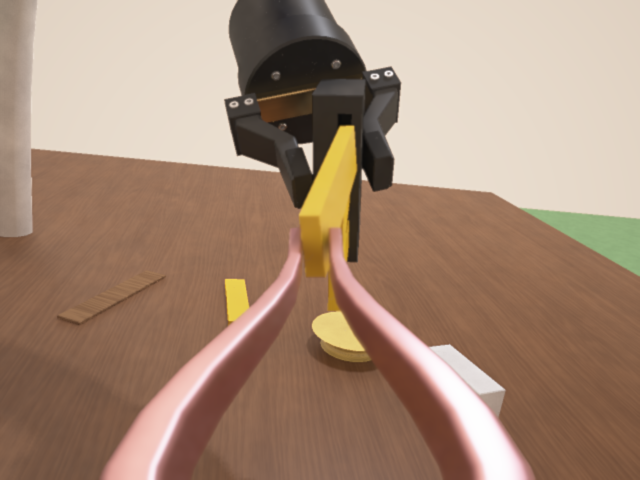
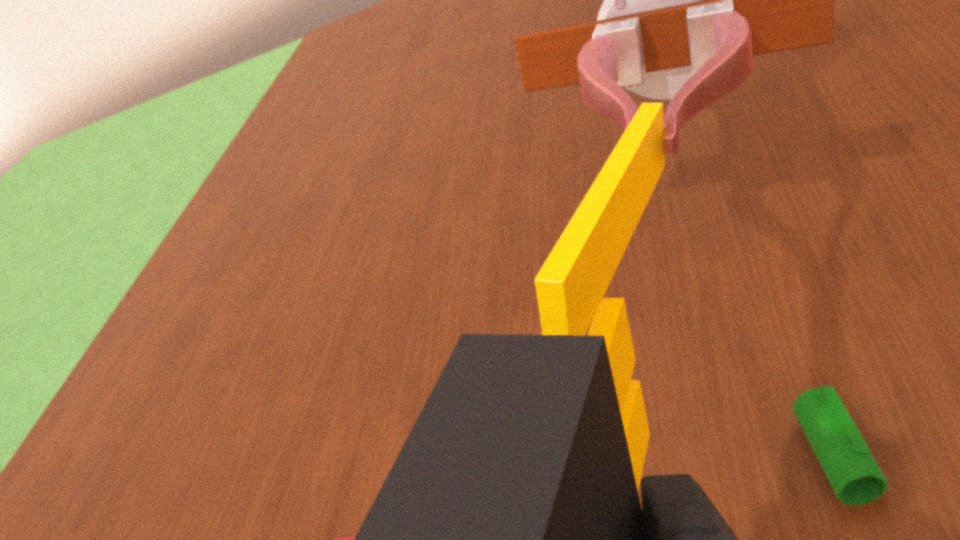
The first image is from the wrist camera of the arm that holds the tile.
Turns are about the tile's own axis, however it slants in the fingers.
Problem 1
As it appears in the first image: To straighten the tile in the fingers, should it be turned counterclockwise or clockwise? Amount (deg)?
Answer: 5° clockwise
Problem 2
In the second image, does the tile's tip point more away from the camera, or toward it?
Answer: Toward
